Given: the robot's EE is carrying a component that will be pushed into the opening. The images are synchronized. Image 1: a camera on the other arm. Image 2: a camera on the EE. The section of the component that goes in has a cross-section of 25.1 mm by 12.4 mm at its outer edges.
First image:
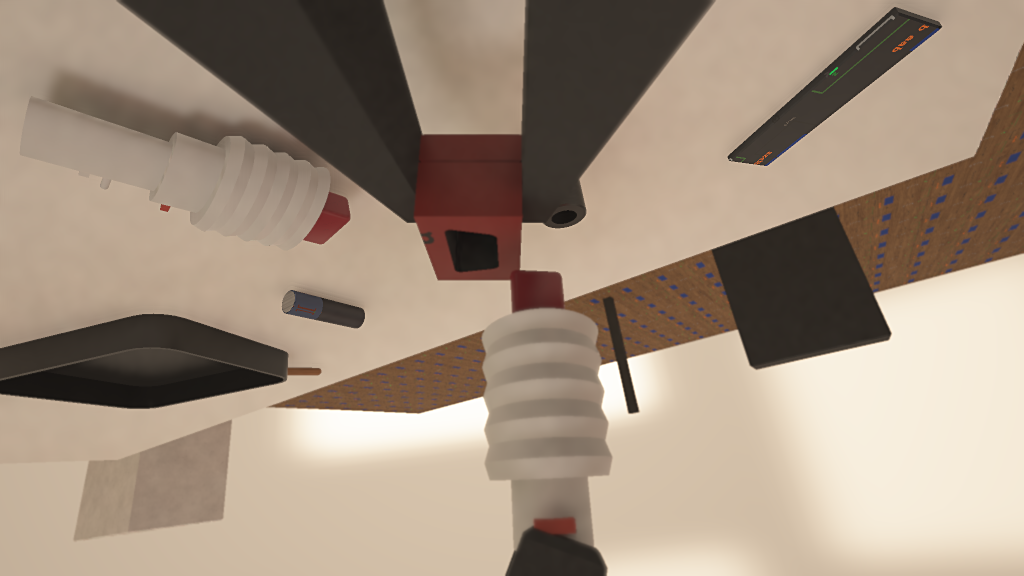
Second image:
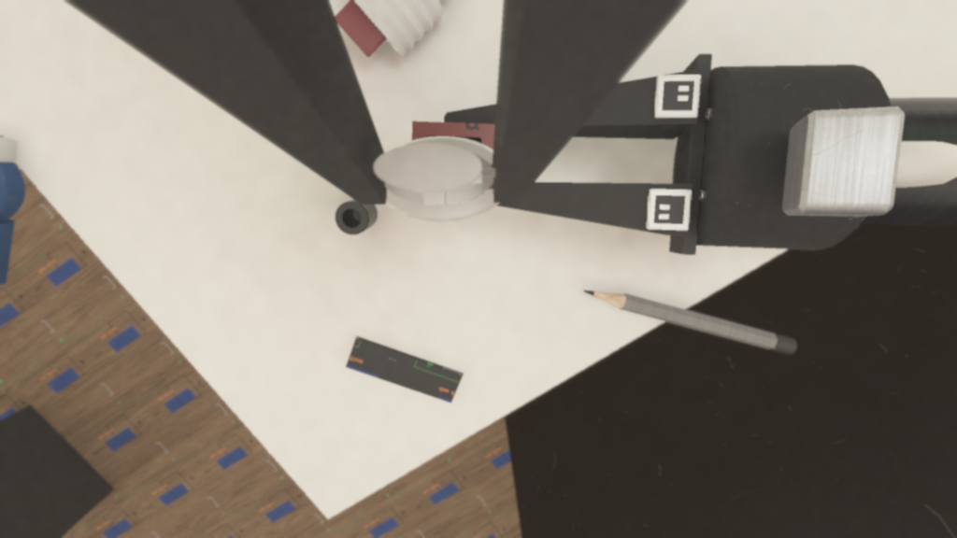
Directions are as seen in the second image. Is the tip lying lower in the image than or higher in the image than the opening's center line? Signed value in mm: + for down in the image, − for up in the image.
16.2
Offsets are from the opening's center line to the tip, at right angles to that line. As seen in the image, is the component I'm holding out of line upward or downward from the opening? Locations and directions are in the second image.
downward
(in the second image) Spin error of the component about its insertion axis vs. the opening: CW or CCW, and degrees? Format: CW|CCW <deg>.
CCW 3
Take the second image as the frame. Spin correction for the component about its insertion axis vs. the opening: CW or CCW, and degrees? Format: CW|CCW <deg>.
CW 3
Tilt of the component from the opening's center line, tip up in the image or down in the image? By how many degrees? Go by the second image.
Up, 2°
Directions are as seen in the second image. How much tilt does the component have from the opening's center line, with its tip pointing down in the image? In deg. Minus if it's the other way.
-2
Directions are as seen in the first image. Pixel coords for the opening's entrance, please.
(474, 252)
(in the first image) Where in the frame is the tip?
(536, 287)
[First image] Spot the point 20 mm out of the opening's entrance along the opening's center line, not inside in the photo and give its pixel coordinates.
(471, 325)
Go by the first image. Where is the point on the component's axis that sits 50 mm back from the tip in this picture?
(550, 499)
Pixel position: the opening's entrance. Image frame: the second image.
(453, 150)
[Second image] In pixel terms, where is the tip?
(448, 185)
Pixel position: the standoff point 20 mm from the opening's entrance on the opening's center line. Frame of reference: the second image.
(451, 142)
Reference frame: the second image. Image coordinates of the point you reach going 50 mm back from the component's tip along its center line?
(440, 178)
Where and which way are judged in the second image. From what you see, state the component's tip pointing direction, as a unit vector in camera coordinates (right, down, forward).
[-0.01, -0.14, 0.99]
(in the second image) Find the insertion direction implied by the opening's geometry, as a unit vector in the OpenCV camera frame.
[-0.01, -0.10, 1.00]
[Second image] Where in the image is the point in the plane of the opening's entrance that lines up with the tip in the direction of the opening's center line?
(450, 187)
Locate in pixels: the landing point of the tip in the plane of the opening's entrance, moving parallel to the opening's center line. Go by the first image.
(535, 254)
